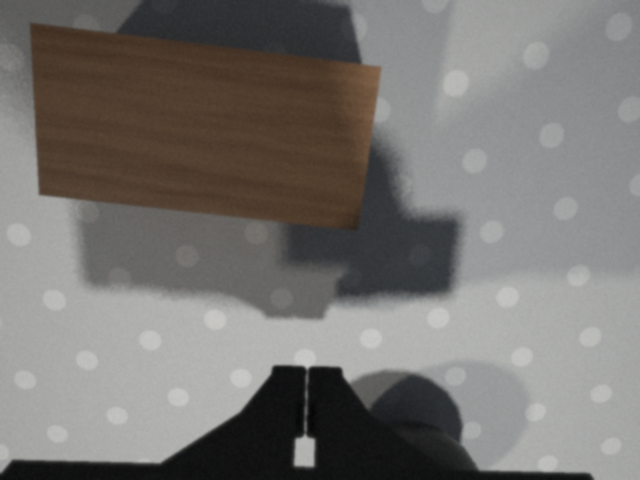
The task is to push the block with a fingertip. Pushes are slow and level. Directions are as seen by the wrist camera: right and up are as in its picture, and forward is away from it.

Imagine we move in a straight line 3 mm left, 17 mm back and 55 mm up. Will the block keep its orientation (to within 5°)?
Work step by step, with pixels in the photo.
The push goes from (306, 382) to (294, 170).
In the photo, it goes mostly up.
The center of mass is at (220, 127). Projected to the push's height, it's at (211, 130).
The push's line passes right of the center of mass.
Pushing up, right of the center of mass, turns it counterclockwise.
Answer: No.

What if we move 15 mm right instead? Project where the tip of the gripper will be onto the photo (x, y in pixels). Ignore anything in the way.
(361, 382)

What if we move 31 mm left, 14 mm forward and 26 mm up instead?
(205, 281)

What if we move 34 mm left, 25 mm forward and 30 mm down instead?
(205, 453)
